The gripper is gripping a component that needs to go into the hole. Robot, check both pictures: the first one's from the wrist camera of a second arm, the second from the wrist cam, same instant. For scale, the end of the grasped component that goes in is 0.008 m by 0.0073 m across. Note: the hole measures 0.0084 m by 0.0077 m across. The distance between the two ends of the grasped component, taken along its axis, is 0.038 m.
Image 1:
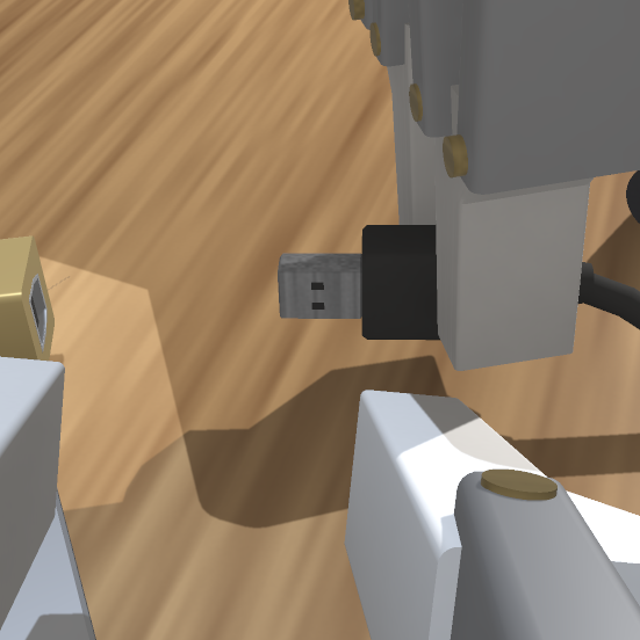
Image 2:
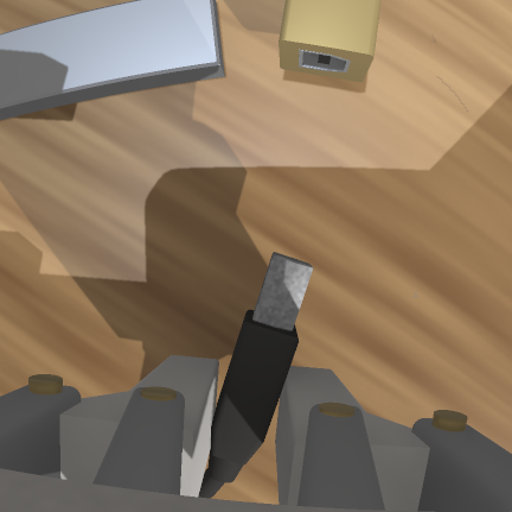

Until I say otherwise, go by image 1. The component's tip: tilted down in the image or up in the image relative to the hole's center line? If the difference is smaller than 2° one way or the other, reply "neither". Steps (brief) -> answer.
Tip at (280, 282)
20 mm back along its center line: (417, 282)
If it were straight, that would be at (415, 267)
The difference has a component of 14.8 px down in the image
At about 6.83 px/mm, that's 14.8 / 6.83 = 2.2 mm
Its tail end leans asin(2.2 / 20) = 6° that way, so its tip points up in the image
Final answer: Up

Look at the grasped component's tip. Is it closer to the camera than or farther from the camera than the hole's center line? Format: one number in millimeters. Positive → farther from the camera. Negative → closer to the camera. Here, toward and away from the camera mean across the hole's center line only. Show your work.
Image 1: tip at (280, 282), hole at (39, 308)
Image 2: tip at (292, 259), hole at (323, 62)
Let g be the gap along the axis, d the offset away from image 1's camera, and s the offset downward in image 1
s ≈ -0.1 mm
In image 1 it looks 35.7 mm out along the axis: 0.98 g + 0.2 d = 35.7
In image 2 it looks 0.1 mm across the axis (right is positive): 0.81 d - 0.59 s = 0.1
Solving: g = 36.4 mm, d = 0.1 mm
Final answer: 0.1

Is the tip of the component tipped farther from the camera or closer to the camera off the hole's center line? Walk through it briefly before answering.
Tip at (280, 282)
20 mm back along its center line: (417, 282)
If it were straight, that would be at (415, 267)
The difference has a component of 1.9 px closer to the camera
At about 0.94 px/mm, that's 1.9 / 0.94 = 2.0 mm
Its tail end leans asin(2.0 / 20) = 6° that way, so its tip points farther from the camera
Final answer: Farther
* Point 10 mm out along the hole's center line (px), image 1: (104, 301)
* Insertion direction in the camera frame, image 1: [-0.99, 0.11, 0.07]
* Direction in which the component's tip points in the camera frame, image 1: [-0.99, 0.00, 0.17]
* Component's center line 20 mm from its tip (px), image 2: (258, 363)
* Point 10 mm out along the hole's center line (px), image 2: (315, 113)
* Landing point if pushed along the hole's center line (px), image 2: (324, 62)
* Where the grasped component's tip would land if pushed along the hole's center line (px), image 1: (39, 308)

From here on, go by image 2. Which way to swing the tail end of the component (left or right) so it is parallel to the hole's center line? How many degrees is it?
8° right
